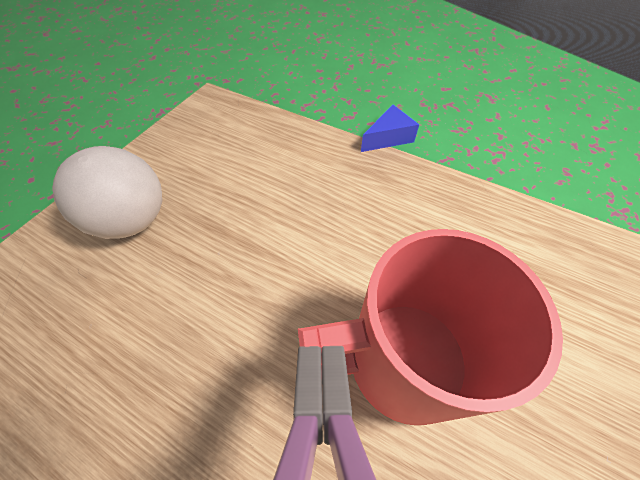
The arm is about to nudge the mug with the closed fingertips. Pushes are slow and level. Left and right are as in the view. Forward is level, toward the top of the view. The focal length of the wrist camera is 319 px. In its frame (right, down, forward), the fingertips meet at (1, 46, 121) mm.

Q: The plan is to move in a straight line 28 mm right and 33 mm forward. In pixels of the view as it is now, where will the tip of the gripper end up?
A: (385, 280)

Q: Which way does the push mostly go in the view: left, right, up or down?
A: up

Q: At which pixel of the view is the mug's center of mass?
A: (413, 343)

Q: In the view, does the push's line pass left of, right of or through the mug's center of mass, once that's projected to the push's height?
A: Left of it

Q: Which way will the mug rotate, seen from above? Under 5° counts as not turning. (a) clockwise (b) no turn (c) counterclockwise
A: a

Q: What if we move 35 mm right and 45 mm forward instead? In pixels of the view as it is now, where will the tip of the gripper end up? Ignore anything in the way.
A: (397, 257)

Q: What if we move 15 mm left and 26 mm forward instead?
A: (286, 296)
